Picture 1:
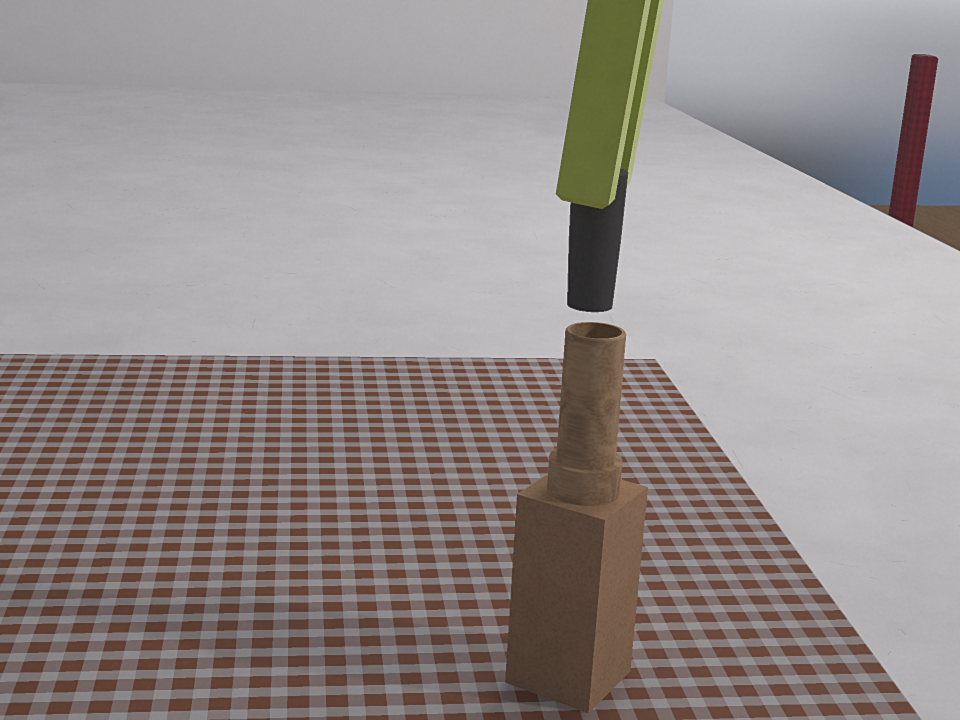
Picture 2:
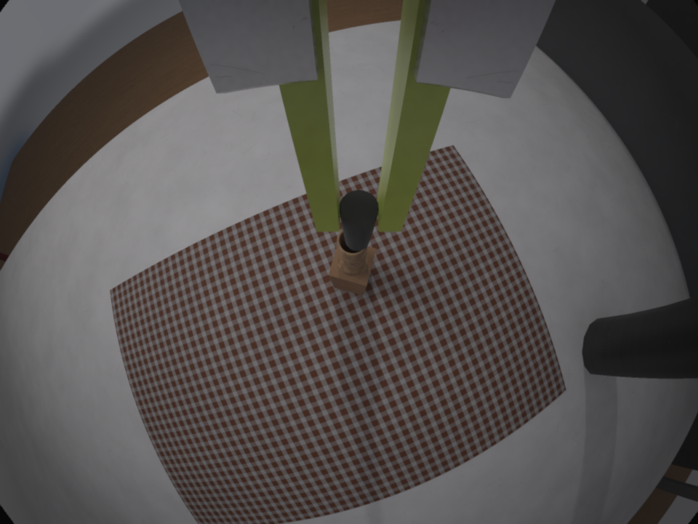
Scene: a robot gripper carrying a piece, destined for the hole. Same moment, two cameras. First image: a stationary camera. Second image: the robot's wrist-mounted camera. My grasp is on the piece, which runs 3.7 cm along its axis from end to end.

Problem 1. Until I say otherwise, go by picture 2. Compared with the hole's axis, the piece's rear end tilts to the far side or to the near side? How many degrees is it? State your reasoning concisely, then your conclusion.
Tip at [357, 239]
30 mm back along its center line: [358, 215]
If it were straight, that would be at [358, 215]
The difference has a component of 0.0 px to the far side
At about 2.3 px/mm, that's 0.0 / 2.3 = 0.0 mm
Its rear end leans asin(0.0 / 30) = 0° that way
Answer: 0°
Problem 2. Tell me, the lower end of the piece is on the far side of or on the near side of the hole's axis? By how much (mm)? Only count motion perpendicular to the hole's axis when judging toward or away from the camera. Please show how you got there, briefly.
Picture 2: tip at [357, 239], hole at [352, 240]
Picture 1: tip at [589, 305], hole at [595, 330]
Let g be the gap along the axis, d the offset away from picture 2's camera, and s the offset to the right in picture 2
s ≈ 2.4 mm
In picture 2 it looks 0.6 mm out along the axis: 0.31 g + 0.95 d - 0.03 s = 0.6
In picture 1 it looks 6.6 mm out along the axis: 0.96 g - 0.06 d - 0.29 s = 6.6
Solving: g = 7.5 mm, d = -1.7 mm
Answer: Near side, 1.7 mm
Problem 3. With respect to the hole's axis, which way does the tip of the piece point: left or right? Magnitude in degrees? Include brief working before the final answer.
Tip at [357, 239]
30 mm back along its center line: [358, 215]
If it were straight, that would be at [358, 215]
The difference has a component of 0.0 px right
At about 2.52 px/mm, that's 0.0 / 2.52 = 0.0 mm
Its rear end leans asin(0.0 / 30) = 0° that way
Answer: 0°
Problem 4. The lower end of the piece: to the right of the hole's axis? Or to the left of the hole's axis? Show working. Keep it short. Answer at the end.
Tip at [357, 239], hole at [352, 240]
Gap along the axis ≈ 7.5 mm
Pushed straight in, it lands at [357, 243]
Its miss has a component of 4.5 px right
Scale that way ≈ 1.89 px/mm
Offset = 4.5 / 1.89 = 2.4 mm
Answer: Right
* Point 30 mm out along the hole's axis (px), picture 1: [604, 223]
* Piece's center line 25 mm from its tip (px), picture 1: [596, 215]
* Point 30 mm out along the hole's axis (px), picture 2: [352, 218]
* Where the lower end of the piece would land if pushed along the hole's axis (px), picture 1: [587, 331]
